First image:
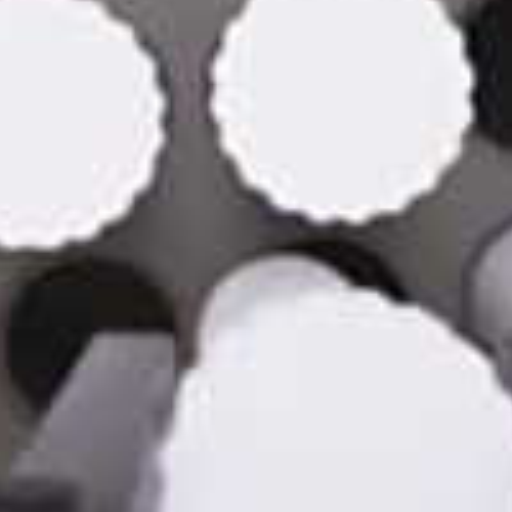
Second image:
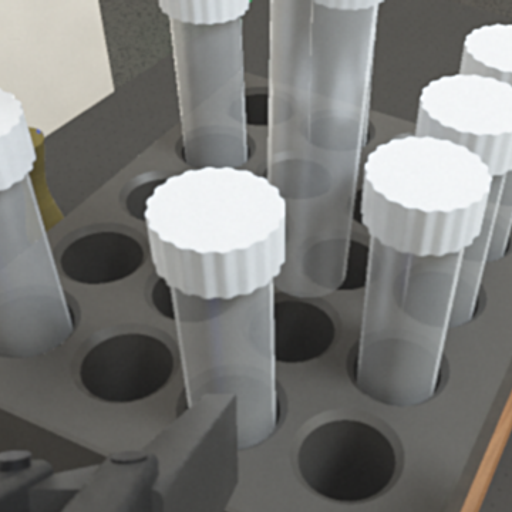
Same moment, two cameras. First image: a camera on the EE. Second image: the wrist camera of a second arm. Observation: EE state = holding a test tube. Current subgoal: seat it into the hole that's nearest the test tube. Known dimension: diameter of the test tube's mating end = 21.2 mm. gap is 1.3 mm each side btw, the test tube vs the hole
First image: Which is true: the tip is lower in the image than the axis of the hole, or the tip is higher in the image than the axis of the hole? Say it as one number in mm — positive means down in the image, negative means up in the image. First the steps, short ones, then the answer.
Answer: Tip at [283, 339], hole at [326, 325]
Gap along the axis ≈ 15.0 mm
Pushed straight in, it lands at [278, 324]
Its miss has a component of 0.8 px up in the image
Scale that way ≈ 7.35 px/mm
Offset = 0.8 / 7.35 = 0.1 mm
=> -0.1
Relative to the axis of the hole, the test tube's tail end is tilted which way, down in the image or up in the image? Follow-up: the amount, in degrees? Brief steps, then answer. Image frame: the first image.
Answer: Tip at [283, 339]
50 mm back along its center line: [303, 385]
If it were straight, that would be at [307, 403]
The difference has a component of 17.5 px up in the image
At about 9.74 px/mm, that's 17.5 / 9.74 = 1.8 mm
Its tail end leans asin(1.8 / 50) = 2° that way, so its tip points down in the image
=> Up, 2 deg
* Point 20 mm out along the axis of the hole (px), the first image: [337, 344]
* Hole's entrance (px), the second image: [292, 325]
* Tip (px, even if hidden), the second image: [305, 272]
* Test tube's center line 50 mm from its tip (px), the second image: [317, 106]
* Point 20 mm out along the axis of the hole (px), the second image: [292, 271]
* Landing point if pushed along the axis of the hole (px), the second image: [304, 311]
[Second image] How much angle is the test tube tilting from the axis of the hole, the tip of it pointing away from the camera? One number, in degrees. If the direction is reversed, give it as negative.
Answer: +1
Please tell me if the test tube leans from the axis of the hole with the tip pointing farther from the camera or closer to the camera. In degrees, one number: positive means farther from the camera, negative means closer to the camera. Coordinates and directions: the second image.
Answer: +1
